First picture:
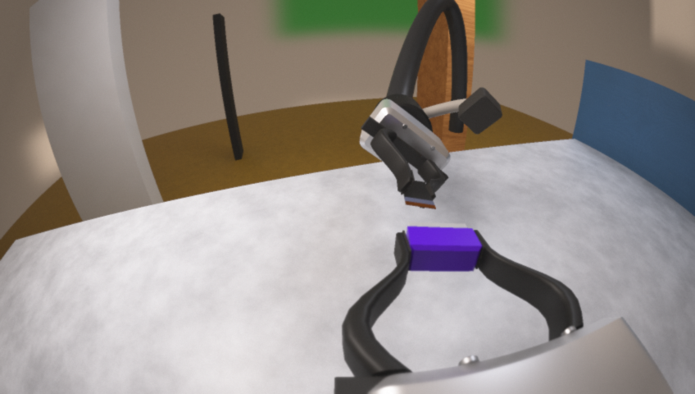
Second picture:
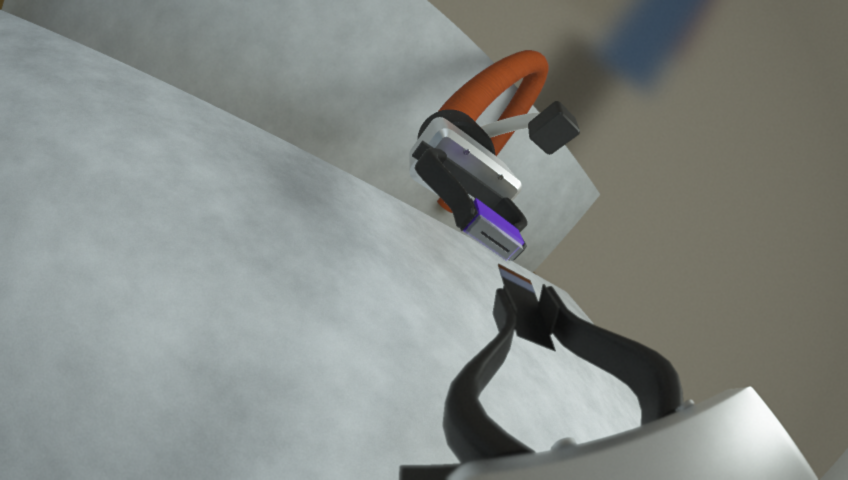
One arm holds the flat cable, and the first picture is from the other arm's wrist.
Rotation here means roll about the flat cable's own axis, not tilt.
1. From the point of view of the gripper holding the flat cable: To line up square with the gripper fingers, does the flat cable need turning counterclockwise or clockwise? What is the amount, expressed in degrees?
28° counterclockwise

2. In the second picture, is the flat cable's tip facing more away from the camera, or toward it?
away

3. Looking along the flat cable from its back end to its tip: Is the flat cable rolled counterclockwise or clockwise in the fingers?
clockwise

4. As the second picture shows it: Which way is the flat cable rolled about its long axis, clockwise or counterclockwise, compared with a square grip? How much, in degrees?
28° clockwise

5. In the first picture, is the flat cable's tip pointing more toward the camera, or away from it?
toward

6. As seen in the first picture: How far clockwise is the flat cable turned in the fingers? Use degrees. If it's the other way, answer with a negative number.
-28
